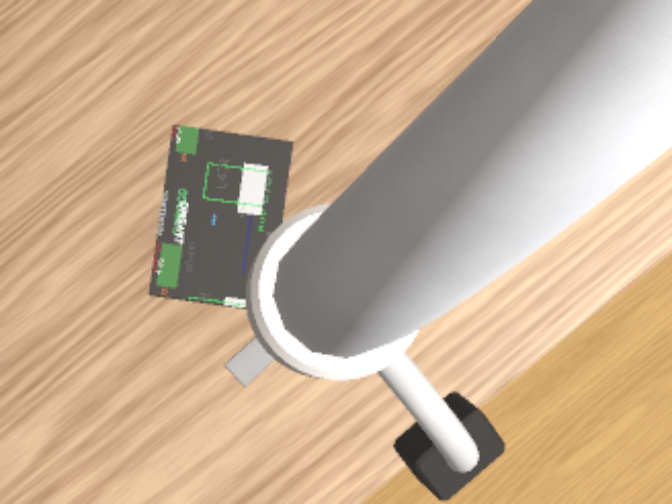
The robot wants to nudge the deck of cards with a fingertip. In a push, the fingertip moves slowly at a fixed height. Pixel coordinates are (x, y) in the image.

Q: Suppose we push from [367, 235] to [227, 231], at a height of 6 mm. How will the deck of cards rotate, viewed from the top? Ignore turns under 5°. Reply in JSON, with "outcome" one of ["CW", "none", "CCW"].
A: {"outcome": "CW"}
